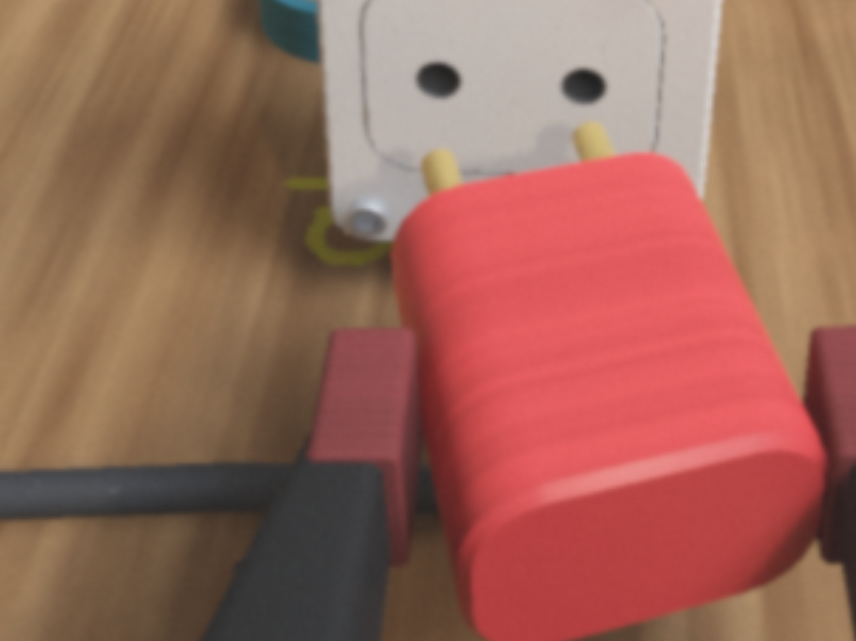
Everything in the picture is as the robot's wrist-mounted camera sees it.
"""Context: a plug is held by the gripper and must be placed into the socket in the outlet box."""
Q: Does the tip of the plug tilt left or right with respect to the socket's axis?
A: Left

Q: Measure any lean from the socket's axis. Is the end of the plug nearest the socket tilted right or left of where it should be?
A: left

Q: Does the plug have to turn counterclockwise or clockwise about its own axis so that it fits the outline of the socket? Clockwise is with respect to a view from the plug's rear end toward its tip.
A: Clockwise

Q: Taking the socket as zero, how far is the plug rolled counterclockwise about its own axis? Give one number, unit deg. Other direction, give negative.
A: 2

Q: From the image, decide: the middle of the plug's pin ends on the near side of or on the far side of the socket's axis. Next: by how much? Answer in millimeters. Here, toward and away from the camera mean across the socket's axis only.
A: 0.7 mm to the far side

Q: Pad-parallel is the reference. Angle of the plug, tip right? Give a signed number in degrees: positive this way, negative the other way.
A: -15

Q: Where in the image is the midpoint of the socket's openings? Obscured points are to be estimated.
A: (511, 83)

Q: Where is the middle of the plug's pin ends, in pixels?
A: (513, 146)

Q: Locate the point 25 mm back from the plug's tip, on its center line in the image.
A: (564, 295)

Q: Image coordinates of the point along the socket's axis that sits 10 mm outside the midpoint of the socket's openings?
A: (505, 133)

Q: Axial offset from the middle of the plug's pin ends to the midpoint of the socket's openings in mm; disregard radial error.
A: 11.6 mm

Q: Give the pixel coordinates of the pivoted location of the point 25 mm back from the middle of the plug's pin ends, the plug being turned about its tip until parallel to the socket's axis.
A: (497, 299)

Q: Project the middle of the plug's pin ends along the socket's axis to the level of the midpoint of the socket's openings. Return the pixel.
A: (519, 88)
